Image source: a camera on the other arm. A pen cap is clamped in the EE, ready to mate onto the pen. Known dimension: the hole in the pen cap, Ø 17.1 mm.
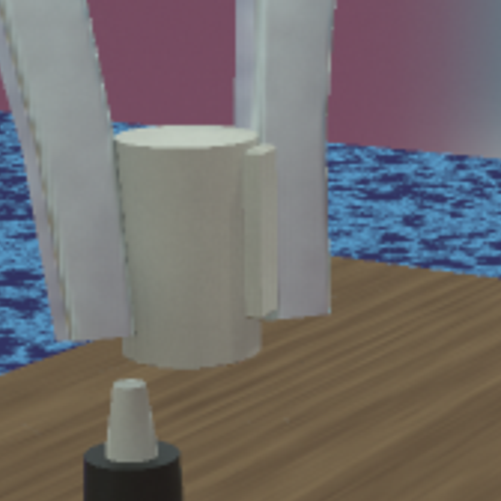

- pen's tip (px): (129, 383)
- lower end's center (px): (191, 350)
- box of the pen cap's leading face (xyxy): [122, 332, 261, 369]
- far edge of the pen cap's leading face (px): (190, 332)
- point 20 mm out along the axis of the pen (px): (124, 250)
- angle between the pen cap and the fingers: 13 degrees
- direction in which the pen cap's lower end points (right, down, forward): [0.00, 0.96, 0.29]
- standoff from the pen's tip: 5.5 mm
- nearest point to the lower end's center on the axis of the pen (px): (128, 347)
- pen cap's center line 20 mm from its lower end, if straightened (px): (188, 214)
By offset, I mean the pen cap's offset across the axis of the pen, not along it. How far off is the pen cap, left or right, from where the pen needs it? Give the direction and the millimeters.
9.2 mm right
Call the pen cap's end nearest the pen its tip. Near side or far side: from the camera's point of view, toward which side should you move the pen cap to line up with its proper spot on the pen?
Far side
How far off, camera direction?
2.4 mm too close to the camera.
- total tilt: 0 degrees
